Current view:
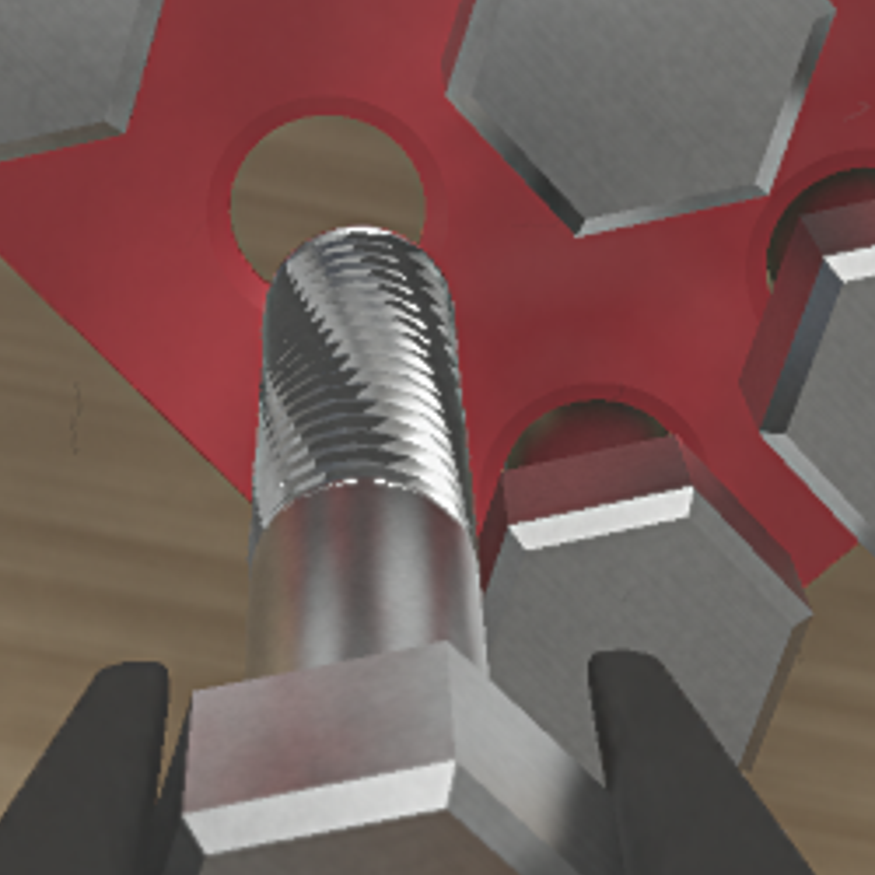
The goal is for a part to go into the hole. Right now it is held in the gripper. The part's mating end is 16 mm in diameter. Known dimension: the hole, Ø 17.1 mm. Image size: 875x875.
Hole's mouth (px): [327, 214]
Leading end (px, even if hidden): [358, 309]
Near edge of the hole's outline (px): [329, 117]
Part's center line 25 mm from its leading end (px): [361, 447]
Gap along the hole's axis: 1.35 cm
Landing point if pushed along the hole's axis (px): [359, 264]
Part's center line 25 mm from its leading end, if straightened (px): [358, 409]
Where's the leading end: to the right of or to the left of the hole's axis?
Right
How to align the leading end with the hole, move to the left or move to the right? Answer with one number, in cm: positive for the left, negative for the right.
0.28
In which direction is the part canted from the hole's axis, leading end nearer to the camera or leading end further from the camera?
Nearer
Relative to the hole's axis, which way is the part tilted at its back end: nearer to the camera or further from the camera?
Further
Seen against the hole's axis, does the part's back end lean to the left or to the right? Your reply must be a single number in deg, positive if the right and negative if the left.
1
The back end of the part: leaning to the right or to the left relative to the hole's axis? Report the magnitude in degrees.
1° right
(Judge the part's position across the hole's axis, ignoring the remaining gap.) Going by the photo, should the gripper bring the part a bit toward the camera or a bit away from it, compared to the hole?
A bit toward the camera, 4.4 mm.
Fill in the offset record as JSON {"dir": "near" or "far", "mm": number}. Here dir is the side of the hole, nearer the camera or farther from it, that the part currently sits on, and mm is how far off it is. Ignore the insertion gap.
{"dir": "far", "mm": 4.4}
